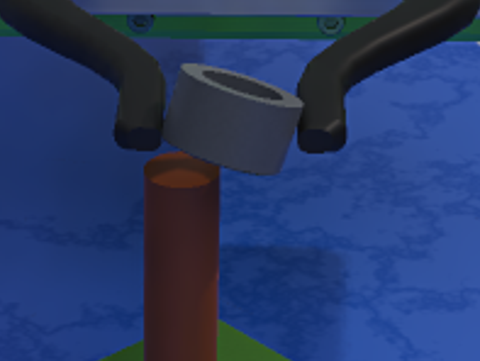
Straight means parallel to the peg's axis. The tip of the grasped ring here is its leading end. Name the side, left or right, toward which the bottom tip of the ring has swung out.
left
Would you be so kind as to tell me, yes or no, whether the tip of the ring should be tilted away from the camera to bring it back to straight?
Yes
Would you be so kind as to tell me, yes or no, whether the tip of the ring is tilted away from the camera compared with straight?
No
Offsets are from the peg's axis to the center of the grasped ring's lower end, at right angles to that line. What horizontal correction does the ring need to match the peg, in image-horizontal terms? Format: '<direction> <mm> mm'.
left 6 mm
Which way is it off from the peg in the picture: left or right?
Right
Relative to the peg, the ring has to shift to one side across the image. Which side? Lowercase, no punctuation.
left
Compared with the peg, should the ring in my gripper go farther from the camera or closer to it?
It should go farther from the camera.
